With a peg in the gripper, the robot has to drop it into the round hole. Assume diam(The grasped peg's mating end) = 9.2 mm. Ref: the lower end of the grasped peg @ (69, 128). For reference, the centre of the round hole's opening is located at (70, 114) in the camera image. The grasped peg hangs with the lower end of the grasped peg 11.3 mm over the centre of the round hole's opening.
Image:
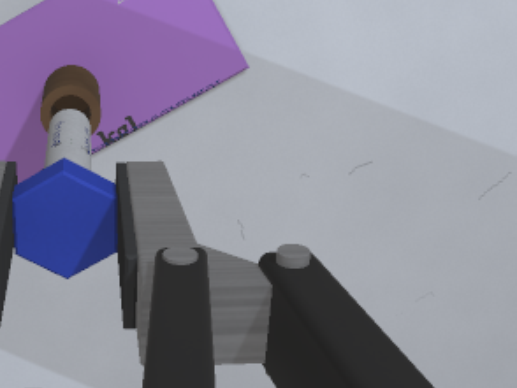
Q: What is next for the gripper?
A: It's lined up and straight, so slide it straight in.
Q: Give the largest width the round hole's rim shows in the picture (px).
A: 41
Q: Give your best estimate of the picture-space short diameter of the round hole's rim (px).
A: 39
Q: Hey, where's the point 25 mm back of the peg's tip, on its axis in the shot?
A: (67, 167)
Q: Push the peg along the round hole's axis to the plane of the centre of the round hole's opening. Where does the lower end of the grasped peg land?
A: (70, 114)
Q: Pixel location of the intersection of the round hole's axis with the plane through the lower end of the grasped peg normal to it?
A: (69, 129)
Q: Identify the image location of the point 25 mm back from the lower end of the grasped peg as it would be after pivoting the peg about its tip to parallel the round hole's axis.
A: (67, 167)
